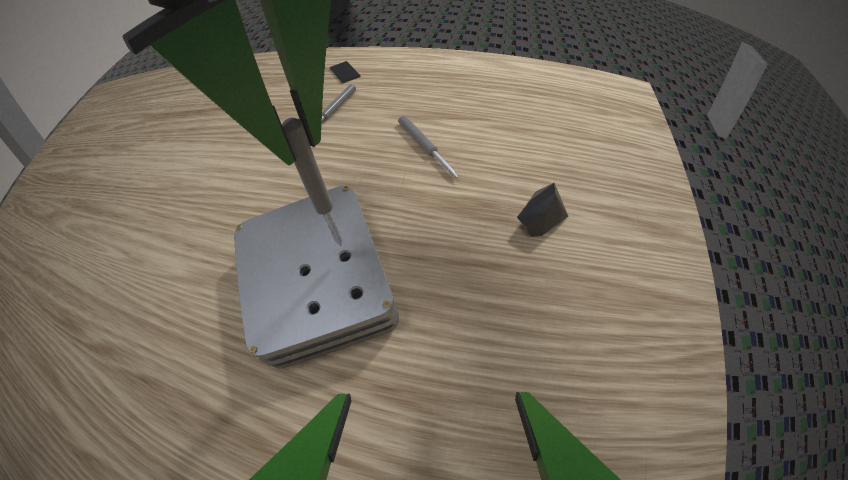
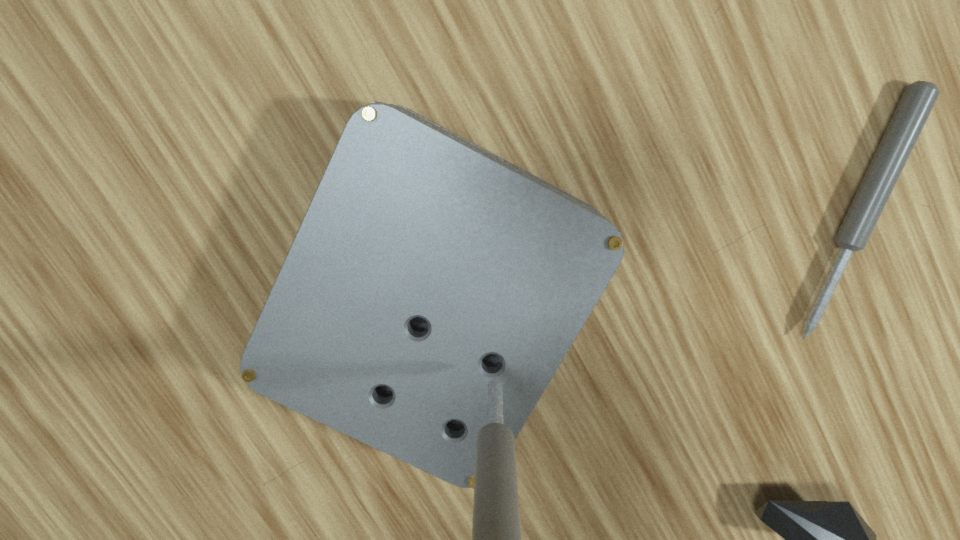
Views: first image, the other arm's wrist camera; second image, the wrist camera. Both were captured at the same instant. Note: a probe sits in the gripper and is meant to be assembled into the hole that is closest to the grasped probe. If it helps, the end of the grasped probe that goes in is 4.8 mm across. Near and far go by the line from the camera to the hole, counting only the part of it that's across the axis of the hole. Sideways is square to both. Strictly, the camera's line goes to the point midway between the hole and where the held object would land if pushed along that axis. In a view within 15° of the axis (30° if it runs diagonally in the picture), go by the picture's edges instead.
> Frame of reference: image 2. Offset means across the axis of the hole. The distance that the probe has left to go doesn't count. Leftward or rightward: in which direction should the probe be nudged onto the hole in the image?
Leftward
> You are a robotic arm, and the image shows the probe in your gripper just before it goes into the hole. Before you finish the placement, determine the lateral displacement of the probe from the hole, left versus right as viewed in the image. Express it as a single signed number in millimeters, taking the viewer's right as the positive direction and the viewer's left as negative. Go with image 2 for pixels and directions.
+0.9 mm
